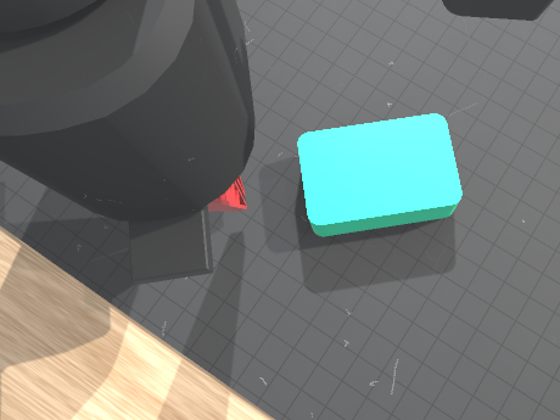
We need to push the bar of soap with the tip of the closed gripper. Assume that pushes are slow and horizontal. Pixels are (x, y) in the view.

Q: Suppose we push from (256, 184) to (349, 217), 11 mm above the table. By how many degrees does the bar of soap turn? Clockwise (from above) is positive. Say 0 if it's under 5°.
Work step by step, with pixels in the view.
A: In the view, it goes mostly right.
The center of mass is at (378, 176).
The push's line passes below the center of mass.
Pushing right, below the center of mass, turns it counterclockwise.
Answer: -17
